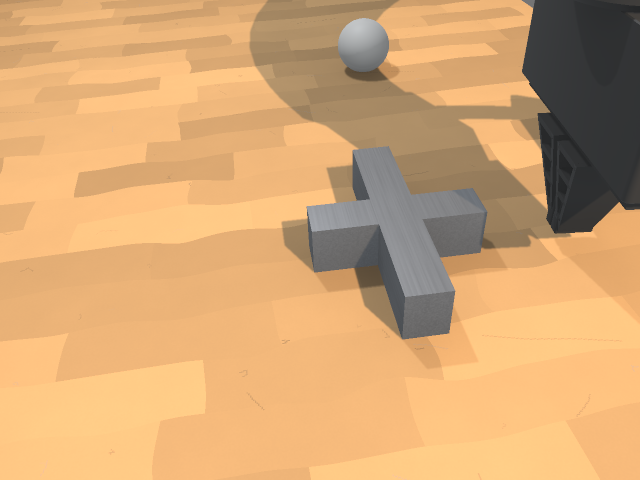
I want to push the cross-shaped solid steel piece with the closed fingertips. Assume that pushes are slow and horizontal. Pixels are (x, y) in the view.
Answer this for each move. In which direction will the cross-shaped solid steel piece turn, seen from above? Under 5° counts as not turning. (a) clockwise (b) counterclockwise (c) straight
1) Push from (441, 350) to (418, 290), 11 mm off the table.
c
